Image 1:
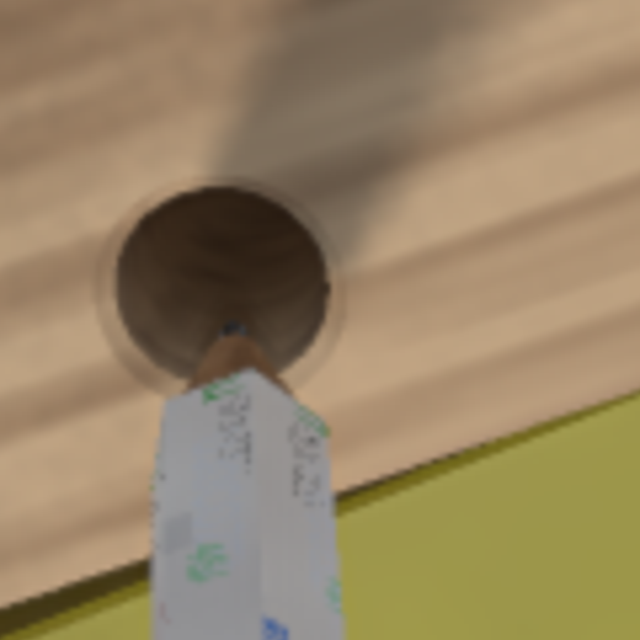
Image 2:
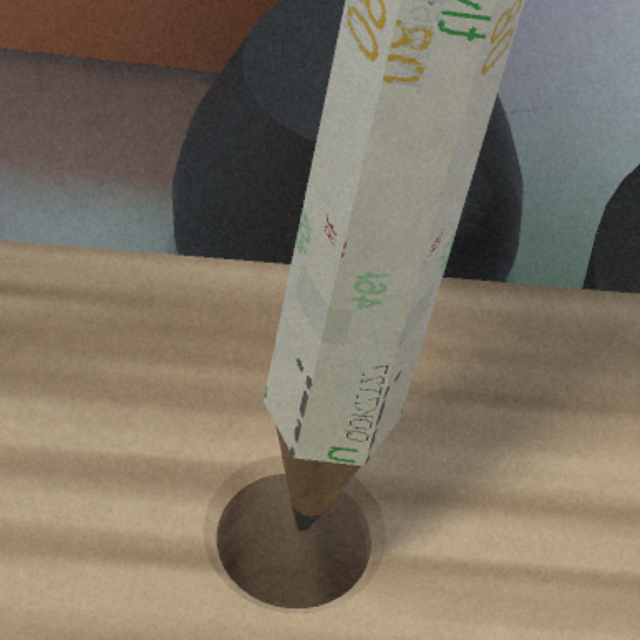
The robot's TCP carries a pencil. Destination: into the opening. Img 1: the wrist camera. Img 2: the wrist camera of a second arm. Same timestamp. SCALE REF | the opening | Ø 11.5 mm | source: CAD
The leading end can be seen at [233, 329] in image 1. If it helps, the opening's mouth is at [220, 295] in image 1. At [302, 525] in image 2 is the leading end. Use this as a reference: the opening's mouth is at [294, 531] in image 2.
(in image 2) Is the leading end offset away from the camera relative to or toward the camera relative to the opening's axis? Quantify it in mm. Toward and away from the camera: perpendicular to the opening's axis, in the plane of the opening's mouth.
Toward, 1 mm
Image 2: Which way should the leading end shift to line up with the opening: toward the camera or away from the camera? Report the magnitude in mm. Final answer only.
Away, 1 mm
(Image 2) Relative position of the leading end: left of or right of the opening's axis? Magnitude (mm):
Right, 1 mm
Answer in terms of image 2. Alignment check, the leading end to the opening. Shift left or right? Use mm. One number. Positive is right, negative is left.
-1
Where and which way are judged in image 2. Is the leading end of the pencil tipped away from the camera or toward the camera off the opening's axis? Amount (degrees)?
Away, 3.4°
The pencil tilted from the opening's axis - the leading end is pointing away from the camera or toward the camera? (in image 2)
Away
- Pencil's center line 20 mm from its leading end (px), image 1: [240, 496]
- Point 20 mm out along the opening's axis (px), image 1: [192, 444]
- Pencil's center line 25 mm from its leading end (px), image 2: [353, 323]
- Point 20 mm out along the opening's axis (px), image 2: [314, 361]
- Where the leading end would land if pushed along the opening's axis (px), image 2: [300, 545]
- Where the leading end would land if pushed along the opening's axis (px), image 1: [236, 311]
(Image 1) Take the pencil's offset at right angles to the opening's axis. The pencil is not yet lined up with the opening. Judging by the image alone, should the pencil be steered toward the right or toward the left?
Toward the left
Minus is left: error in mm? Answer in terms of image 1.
1 mm
